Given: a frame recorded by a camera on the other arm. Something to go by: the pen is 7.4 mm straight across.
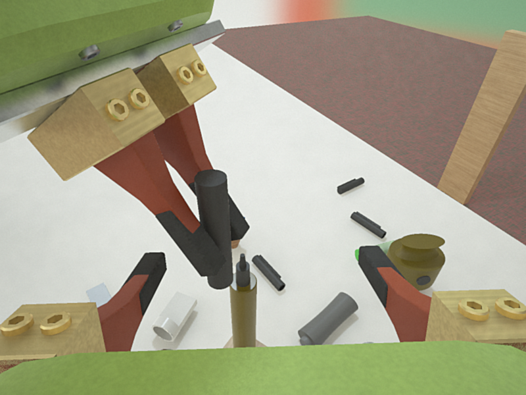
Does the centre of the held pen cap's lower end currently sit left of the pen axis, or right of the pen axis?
left
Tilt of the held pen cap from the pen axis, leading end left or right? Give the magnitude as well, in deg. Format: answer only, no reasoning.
0°
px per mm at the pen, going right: 2.2
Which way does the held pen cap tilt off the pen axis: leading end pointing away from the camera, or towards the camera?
towards
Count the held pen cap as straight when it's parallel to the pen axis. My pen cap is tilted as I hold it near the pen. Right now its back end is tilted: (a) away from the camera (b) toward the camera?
a
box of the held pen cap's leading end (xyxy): [207, 269, 233, 290]
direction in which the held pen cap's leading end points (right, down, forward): [-0.01, 0.82, 0.58]
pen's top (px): [242, 255]
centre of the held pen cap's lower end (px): [220, 279]
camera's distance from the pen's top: 15.6 cm
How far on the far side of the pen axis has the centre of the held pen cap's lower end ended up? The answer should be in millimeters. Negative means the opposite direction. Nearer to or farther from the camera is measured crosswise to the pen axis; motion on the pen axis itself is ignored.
-13
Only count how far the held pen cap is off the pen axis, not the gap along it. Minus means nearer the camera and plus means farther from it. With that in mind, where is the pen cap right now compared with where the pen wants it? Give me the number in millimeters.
-13 mm
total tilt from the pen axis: 3°
